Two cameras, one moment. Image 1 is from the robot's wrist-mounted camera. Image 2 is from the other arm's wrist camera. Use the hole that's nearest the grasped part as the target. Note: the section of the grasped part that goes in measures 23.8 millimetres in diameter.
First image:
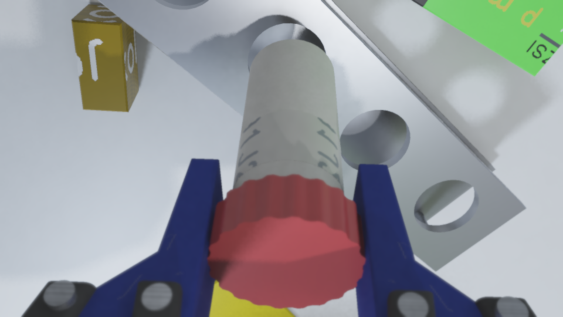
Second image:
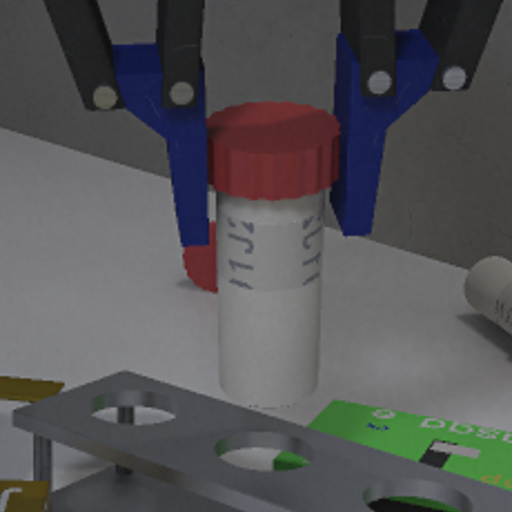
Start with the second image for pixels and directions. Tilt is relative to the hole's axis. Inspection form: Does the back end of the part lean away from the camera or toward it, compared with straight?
The back end leans 13° toward the camera.

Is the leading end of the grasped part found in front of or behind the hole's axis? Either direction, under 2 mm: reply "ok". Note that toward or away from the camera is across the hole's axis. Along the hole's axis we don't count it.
Behind

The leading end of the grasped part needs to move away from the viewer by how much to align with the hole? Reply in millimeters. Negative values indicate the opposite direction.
-2.5

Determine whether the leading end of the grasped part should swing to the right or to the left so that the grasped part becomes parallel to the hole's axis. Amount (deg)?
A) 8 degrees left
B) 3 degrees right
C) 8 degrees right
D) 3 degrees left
D

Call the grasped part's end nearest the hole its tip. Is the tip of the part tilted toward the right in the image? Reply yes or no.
yes
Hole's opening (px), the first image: [287, 63]
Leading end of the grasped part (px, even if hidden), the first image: [291, 75]
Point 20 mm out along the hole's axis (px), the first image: [292, 88]
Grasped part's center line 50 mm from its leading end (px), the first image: [287, 210]
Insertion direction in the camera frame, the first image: [-0.06, -0.52, 0.85]
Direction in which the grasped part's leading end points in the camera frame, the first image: [0.03, -0.69, 0.72]
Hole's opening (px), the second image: [265, 450]
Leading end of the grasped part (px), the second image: [268, 383]
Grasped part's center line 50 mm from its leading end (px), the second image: [270, 189]
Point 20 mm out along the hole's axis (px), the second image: [270, 373]
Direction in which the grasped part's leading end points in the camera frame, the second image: [0.02, 0.80, 0.60]
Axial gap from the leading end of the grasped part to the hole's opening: 16.5 mm
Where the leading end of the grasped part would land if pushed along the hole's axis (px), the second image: [264, 446]
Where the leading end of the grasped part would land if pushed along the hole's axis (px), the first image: [287, 55]

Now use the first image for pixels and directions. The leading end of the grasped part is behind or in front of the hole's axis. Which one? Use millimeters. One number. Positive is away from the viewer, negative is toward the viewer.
-2.4

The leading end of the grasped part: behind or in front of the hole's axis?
In front

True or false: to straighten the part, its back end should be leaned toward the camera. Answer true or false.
true

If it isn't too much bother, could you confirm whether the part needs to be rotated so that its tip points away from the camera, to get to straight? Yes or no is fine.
Yes
